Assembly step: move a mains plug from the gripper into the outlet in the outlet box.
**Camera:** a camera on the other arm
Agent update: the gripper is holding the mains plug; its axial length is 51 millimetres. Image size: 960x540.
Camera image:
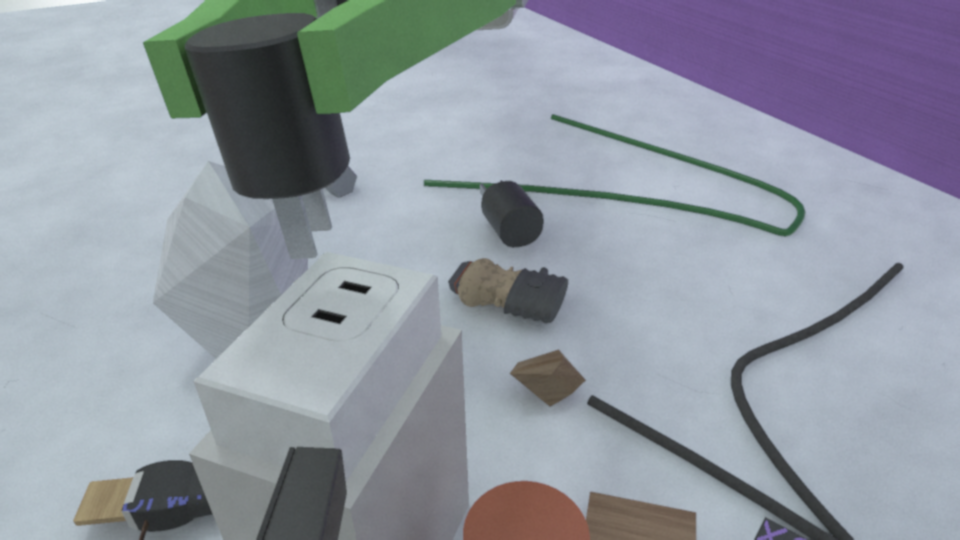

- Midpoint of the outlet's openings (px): (342, 301)
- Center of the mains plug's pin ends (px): (312, 243)
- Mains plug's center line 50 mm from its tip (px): (253, 33)
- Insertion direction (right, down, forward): [0.02, 0.82, 0.58]
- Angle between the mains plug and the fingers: 90 deg
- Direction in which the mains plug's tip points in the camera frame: [0.10, 0.83, 0.55]
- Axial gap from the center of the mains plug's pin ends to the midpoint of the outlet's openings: 15.5 mm
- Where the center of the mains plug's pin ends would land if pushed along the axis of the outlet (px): (322, 294)
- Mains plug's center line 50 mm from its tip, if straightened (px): (272, 33)
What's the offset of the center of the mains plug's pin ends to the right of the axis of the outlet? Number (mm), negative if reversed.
-4.6
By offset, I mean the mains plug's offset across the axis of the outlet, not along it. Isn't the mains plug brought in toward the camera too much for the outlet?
No
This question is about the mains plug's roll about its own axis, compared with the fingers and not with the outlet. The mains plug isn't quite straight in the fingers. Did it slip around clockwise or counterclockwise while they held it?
It slipped around counterclockwise, 5 degrees.
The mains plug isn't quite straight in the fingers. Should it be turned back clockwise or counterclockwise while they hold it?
It should be turned back clockwise, 5 degrees.
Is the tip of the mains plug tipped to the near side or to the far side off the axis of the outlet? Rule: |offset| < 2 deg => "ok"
Near side
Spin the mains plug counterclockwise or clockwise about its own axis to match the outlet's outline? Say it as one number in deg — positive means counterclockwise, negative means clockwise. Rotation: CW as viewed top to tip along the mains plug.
-16
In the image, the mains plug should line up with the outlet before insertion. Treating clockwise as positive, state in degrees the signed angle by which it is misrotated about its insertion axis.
-16°
